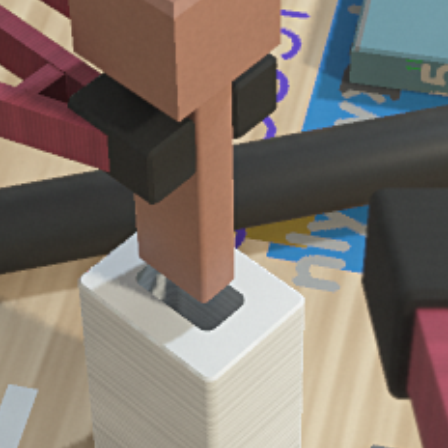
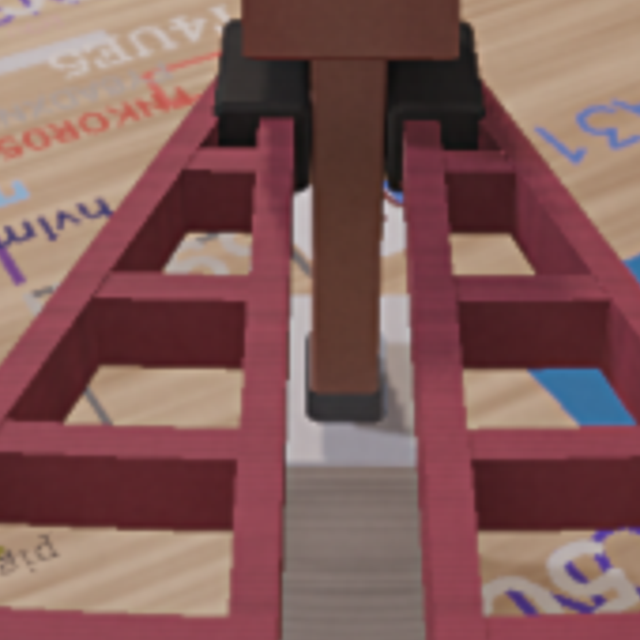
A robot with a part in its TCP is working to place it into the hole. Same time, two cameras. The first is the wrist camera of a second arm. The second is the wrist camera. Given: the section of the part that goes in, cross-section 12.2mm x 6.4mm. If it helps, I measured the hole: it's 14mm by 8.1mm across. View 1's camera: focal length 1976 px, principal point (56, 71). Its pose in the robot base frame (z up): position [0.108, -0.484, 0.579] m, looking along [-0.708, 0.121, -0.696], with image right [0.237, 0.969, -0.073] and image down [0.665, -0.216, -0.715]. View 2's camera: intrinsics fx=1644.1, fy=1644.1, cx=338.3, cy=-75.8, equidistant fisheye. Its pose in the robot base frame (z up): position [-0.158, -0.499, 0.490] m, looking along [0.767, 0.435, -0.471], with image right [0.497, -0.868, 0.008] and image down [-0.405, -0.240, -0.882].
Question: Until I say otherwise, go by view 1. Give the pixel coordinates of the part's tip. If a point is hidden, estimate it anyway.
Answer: (186, 270)
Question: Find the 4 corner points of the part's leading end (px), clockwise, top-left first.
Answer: (144, 259), (169, 239), (228, 281), (203, 302)
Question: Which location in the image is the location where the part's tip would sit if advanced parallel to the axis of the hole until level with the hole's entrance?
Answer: (187, 285)
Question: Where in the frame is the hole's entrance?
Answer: (190, 288)
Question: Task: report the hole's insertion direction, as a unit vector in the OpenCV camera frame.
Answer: [0.07, 0.71, 0.70]
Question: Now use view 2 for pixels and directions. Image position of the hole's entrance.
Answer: (345, 373)
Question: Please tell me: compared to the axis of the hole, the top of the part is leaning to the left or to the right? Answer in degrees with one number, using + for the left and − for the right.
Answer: -0.1
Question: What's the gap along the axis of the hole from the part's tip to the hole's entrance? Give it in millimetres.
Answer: 3.1 mm
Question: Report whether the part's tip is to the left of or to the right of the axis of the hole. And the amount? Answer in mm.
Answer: 0.2 mm left
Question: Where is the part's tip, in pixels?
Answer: (344, 355)
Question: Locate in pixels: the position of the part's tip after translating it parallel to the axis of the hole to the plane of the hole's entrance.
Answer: (343, 378)
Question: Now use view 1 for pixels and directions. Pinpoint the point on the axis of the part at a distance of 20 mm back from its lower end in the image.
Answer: (181, 166)
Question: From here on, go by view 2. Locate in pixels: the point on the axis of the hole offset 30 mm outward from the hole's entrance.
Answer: (349, 128)
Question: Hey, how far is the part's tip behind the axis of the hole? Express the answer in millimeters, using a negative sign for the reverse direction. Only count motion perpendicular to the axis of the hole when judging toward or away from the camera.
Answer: -0.7
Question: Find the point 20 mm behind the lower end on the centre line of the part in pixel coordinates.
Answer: (346, 194)
